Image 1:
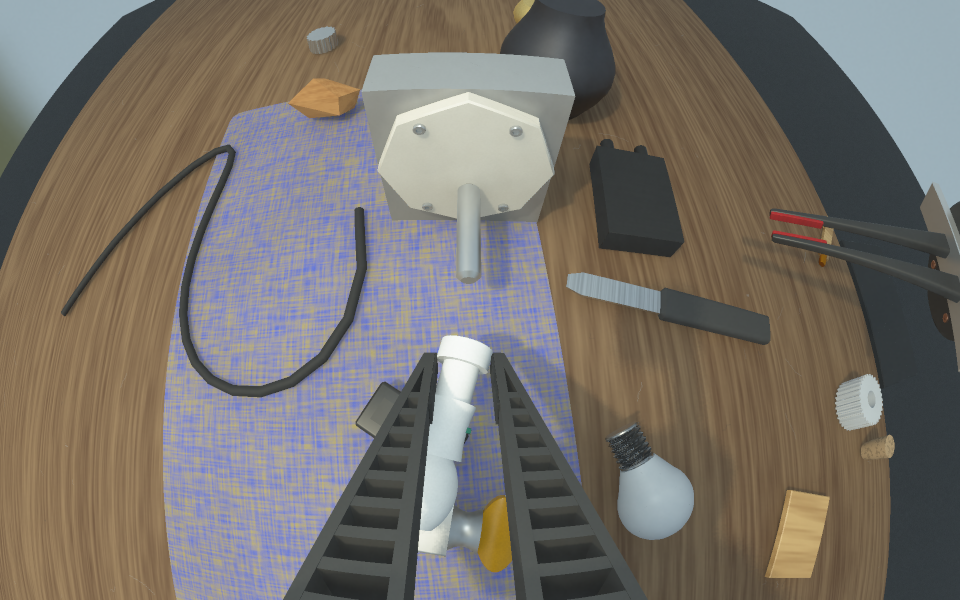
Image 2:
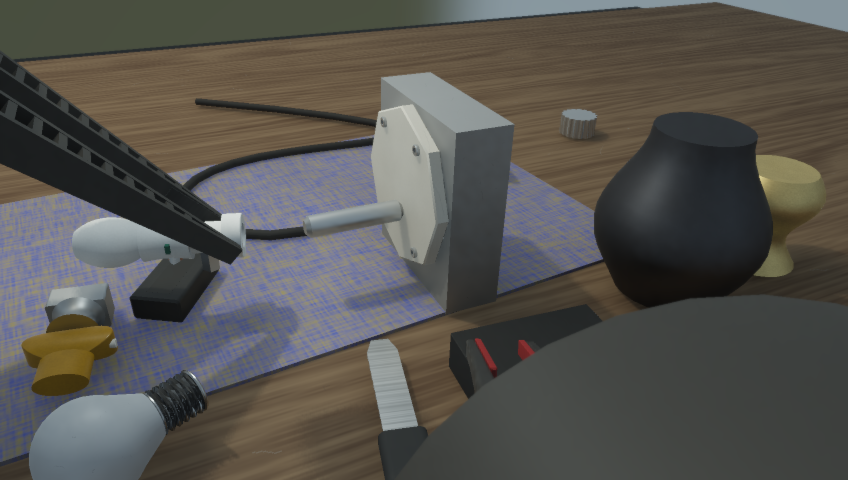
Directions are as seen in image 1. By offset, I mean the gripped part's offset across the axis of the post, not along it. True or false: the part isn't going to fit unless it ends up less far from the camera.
False
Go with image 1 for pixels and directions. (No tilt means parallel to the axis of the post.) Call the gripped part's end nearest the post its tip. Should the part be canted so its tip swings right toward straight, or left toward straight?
Left
